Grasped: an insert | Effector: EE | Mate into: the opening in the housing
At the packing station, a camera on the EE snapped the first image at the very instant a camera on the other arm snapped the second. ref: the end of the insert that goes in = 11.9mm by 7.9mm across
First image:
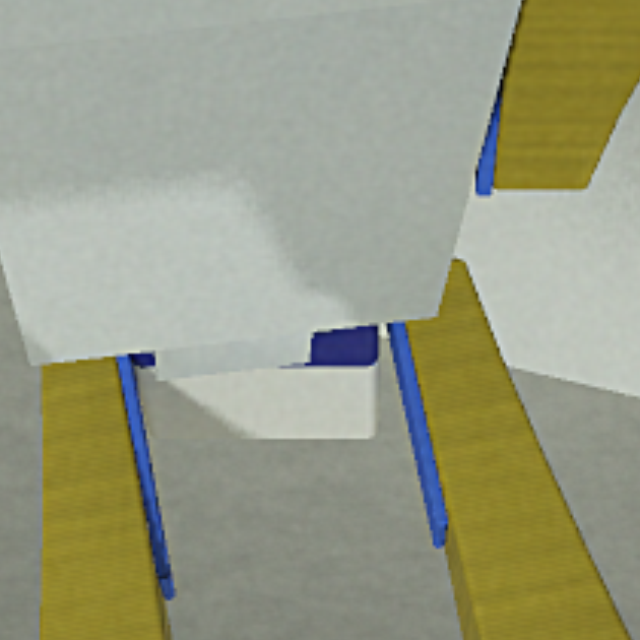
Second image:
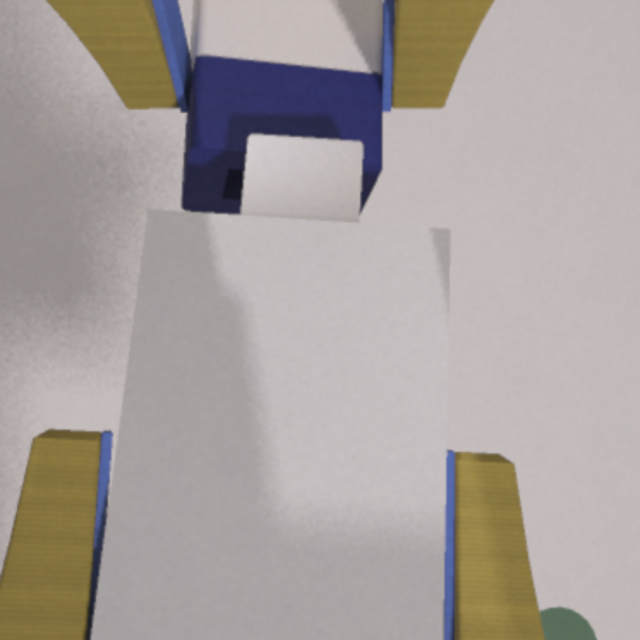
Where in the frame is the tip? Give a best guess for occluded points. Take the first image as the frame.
(226, 326)

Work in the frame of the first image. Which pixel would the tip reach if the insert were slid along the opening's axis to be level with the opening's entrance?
(227, 330)

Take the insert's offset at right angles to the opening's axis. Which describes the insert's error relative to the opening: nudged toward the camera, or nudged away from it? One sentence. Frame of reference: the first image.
It's nudged toward the camera.

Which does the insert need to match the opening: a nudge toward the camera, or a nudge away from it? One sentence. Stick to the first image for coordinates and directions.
It needs a nudge away from the camera.

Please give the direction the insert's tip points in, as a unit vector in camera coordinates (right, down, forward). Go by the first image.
[-0.04, 0.23, 0.97]

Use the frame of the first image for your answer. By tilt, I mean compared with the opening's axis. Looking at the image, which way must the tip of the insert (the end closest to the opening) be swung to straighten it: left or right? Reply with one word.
right

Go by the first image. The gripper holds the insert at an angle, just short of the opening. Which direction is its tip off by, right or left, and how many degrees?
Left, 3 degrees

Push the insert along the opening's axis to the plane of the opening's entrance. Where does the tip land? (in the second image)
(305, 150)

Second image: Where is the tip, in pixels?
(305, 156)

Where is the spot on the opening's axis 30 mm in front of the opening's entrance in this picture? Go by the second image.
(270, 446)

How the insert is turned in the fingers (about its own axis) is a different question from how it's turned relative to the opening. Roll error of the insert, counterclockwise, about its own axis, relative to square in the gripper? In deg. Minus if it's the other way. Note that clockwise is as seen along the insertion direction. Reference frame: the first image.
8

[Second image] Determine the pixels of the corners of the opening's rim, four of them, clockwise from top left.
(228, 168), (337, 178), (324, 208), (221, 198)

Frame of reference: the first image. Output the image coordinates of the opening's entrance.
(249, 214)

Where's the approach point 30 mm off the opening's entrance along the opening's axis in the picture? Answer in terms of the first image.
(228, 11)

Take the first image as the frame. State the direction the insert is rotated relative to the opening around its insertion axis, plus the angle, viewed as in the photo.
counterclockwise, 8°

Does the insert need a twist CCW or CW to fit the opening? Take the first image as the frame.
It needs an 8° twist CW.

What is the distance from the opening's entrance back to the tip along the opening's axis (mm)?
0.8 mm

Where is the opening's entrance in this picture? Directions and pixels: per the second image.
(278, 189)

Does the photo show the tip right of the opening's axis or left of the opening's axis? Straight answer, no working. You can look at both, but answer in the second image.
right
